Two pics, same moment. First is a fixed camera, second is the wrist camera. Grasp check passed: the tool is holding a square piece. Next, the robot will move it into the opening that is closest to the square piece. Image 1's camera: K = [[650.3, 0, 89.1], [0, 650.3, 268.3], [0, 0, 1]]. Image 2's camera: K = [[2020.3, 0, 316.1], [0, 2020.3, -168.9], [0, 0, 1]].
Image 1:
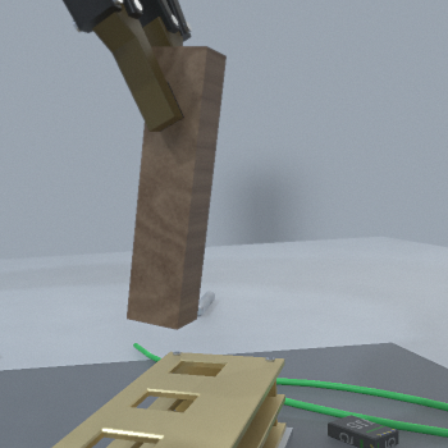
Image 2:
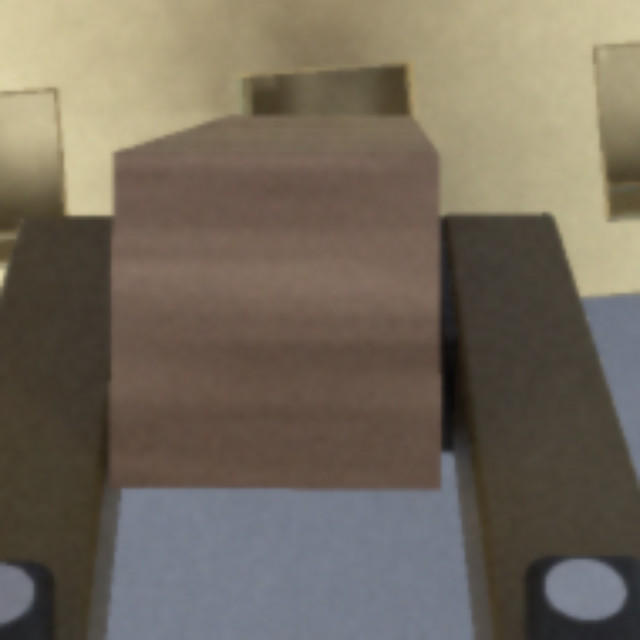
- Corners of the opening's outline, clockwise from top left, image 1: [128, 406], [148, 389], [198, 393], [182, 412]
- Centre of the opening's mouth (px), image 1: [164, 400]
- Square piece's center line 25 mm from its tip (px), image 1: [168, 255]
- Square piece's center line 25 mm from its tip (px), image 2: [313, 226]
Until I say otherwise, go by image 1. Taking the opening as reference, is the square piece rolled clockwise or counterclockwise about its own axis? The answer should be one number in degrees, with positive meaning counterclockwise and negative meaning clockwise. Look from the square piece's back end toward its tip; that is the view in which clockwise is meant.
-4.4
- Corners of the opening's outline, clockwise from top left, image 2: [241, 78], [408, 65], [422, 231], [254, 244]
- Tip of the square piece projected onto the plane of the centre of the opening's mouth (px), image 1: [165, 398]
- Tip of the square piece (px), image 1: [162, 319]
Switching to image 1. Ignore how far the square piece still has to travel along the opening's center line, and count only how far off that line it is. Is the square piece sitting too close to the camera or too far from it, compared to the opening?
Too far
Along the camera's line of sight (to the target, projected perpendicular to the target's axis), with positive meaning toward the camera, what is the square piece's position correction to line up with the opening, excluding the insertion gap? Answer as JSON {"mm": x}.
{"mm": 1.2}
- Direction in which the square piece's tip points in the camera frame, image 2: [0.03, 0.12, 0.99]
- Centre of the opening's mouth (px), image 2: [331, 154]
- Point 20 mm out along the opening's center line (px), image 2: [331, 186]
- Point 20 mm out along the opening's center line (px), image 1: [162, 350]
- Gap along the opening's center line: 32.1 mm
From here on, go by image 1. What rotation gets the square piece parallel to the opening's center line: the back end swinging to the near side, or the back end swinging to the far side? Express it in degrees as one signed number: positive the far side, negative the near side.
2.1
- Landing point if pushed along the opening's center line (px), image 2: [321, 155]
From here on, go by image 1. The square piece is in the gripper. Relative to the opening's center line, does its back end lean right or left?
Right
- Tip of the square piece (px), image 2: [320, 209]
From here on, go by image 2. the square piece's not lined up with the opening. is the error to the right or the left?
to the left
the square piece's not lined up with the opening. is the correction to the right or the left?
to the right
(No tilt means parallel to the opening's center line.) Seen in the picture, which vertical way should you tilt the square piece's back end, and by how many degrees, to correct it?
Down, 8.2°
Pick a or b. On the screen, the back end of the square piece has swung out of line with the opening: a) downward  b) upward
b
